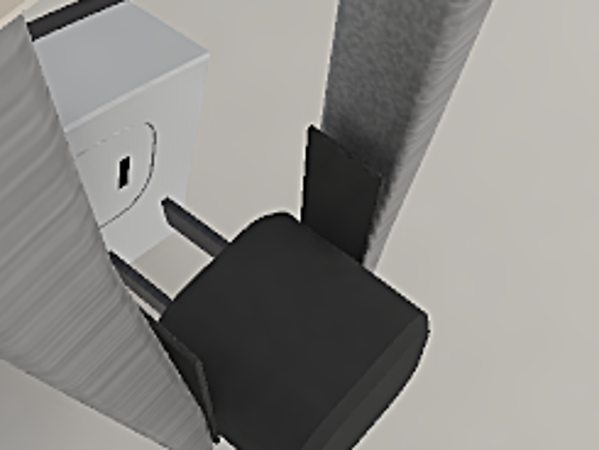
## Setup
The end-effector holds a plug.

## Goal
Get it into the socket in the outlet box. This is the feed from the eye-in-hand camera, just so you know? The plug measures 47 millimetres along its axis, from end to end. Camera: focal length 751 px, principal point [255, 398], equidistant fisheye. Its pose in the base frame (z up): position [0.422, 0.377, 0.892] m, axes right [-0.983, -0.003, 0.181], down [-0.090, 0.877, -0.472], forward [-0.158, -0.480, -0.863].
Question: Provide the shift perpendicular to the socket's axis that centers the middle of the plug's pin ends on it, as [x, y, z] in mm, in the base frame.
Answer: [-0.9, -1.0, 0.3]
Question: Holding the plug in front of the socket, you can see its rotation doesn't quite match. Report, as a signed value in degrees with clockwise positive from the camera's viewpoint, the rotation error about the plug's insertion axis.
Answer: -16 degrees
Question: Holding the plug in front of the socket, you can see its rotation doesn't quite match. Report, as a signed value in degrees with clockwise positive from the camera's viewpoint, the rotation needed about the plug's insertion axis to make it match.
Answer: +16 degrees
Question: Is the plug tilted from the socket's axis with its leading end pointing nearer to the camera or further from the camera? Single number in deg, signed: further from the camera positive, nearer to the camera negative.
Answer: 4
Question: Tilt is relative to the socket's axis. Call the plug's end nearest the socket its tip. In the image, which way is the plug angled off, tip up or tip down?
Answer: Tip down
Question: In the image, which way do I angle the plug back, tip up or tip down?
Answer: Tip up
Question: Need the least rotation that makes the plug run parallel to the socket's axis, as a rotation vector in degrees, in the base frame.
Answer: [-3, -3, 0]
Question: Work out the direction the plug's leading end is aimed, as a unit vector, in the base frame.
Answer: [0.74, -0.66, -0.07]
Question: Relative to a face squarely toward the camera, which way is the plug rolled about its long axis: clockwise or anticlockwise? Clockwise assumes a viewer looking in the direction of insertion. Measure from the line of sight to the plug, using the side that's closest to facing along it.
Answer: clockwise
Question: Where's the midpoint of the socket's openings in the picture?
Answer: [96, 190]
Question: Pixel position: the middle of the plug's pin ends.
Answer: [138, 235]
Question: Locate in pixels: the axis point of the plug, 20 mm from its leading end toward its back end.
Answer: [229, 305]
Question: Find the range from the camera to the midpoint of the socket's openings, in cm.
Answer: 12.8 cm
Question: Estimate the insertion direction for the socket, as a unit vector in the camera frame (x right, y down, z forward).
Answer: [-0.73, -0.65, 0.20]
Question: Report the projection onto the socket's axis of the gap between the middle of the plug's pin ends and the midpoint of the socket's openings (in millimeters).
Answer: 12
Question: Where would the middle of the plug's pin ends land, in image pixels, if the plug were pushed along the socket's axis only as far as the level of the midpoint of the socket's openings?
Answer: [90, 194]
